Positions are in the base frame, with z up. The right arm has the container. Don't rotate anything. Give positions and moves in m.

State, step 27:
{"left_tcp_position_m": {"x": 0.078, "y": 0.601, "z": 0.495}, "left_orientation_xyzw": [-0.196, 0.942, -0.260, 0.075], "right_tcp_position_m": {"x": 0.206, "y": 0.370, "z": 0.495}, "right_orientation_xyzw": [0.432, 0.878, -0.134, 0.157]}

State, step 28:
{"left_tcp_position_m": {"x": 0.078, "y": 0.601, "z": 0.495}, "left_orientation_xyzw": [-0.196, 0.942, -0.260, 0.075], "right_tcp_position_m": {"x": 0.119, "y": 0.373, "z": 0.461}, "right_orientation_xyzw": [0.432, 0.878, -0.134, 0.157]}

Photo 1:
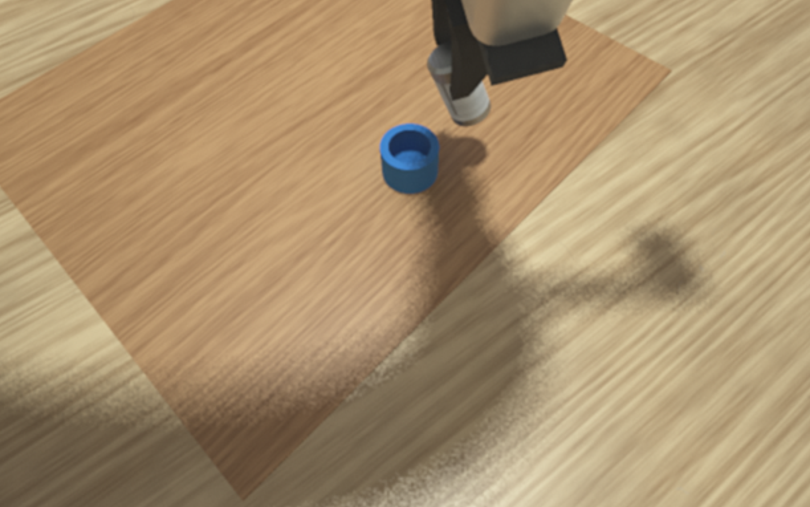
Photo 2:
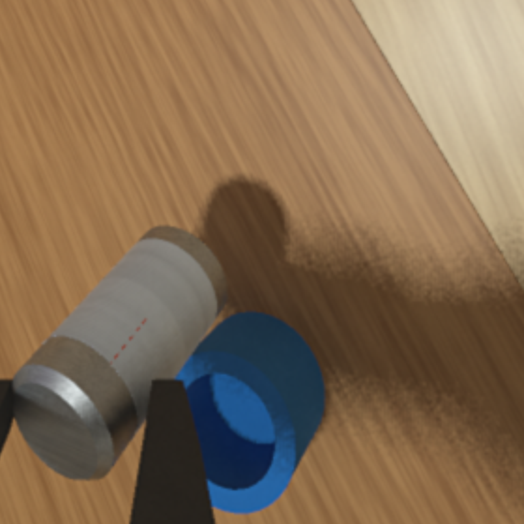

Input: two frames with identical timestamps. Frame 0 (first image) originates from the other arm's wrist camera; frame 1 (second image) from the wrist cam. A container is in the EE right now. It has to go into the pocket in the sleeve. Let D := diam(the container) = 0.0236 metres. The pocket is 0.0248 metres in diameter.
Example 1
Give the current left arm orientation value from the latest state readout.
[-0.196, 0.942, -0.260, 0.075]
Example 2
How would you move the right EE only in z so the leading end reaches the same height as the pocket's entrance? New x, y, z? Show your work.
Now at {"x": 0.119, "y": 0.373, "z": 0.461}
Move by {"x": 0.000, "y": 0.000, "z": -0.010}
x: 0.119 + 0.000 = 0.119
y: 0.373 + 0.000 = 0.373
z: 0.461 - 0.010 = 0.451
Answer: {"x": 0.119, "y": 0.373, "z": 0.451}
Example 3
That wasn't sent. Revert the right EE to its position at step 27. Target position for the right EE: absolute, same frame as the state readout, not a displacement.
{"x": 0.206, "y": 0.370, "z": 0.495}
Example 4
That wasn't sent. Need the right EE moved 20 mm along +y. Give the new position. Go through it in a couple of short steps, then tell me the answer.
Now at {"x": 0.119, "y": 0.373, "z": 0.461}
Move by {"x": 0.000, "y": 0.020, "z": 0.000}
x: 0.119 + 0.000 = 0.119
y: 0.373 + 0.020 = 0.393
z: 0.461 + 0.000 = 0.461
Answer: {"x": 0.119, "y": 0.393, "z": 0.461}
